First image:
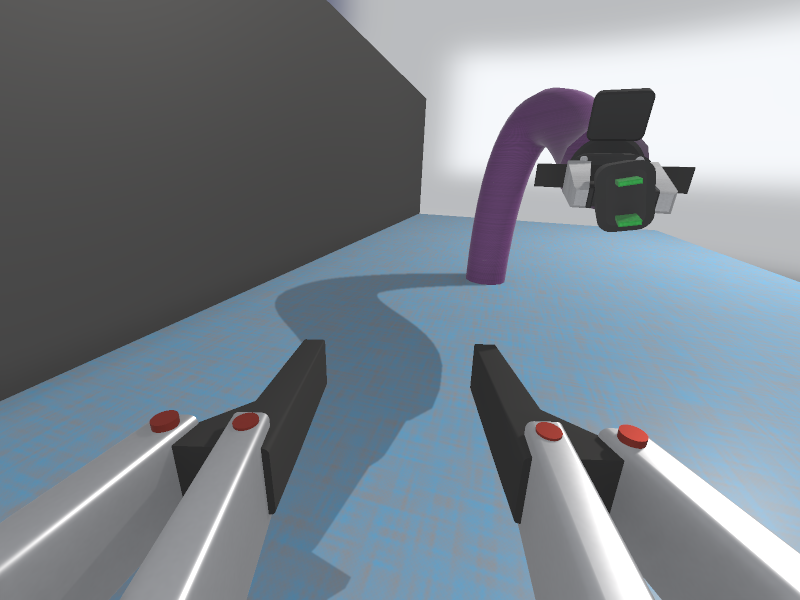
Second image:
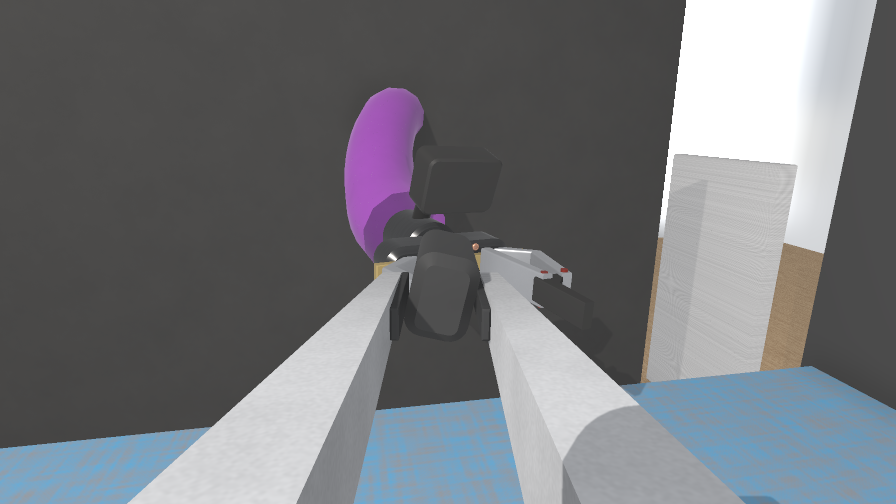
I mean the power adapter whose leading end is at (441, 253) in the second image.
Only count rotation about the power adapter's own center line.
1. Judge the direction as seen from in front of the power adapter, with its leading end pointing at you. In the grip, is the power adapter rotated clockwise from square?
no

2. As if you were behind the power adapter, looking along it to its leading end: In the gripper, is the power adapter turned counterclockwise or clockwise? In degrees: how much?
13° clockwise

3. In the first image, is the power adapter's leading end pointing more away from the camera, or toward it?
toward
